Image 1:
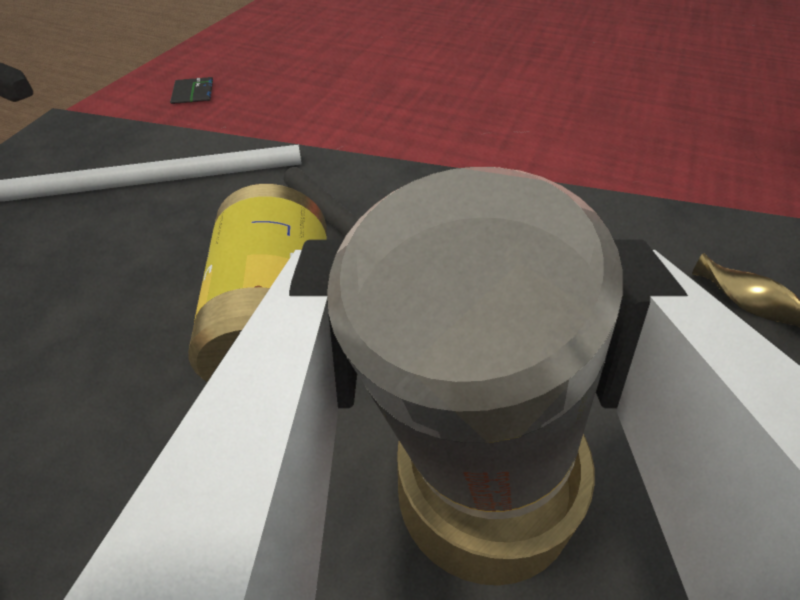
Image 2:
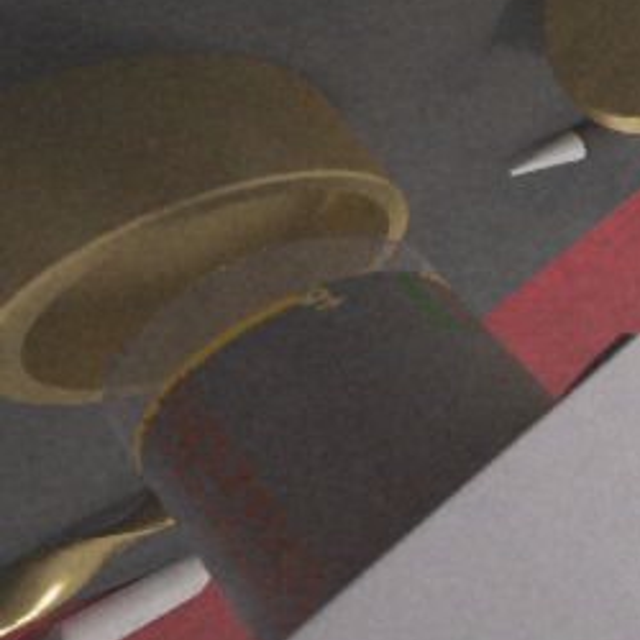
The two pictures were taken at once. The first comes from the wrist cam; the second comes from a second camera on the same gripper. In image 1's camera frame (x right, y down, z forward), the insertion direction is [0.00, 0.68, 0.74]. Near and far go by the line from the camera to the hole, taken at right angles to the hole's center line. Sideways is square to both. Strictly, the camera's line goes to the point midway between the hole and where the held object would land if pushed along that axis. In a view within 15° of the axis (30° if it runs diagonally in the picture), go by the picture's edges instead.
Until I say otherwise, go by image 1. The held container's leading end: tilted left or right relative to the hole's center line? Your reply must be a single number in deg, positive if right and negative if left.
+7
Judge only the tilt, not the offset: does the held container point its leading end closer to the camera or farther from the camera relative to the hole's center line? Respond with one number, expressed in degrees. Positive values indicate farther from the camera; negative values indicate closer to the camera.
+13
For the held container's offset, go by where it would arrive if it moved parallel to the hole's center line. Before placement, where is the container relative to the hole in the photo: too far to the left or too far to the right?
It's too far to the left.
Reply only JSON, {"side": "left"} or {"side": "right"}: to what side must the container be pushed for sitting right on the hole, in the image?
{"side": "right"}
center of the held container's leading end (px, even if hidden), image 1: (492, 435)
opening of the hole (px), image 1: (494, 454)
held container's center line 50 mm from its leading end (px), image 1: (470, 292)
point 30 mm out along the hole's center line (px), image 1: (518, 366)
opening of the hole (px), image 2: (237, 288)
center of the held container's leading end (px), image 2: (285, 329)
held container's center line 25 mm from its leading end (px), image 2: (414, 489)
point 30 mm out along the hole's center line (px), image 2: (398, 495)
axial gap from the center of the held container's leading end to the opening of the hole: 7.3 mm
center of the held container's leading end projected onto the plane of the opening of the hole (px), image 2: (247, 280)
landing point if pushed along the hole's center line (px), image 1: (487, 453)
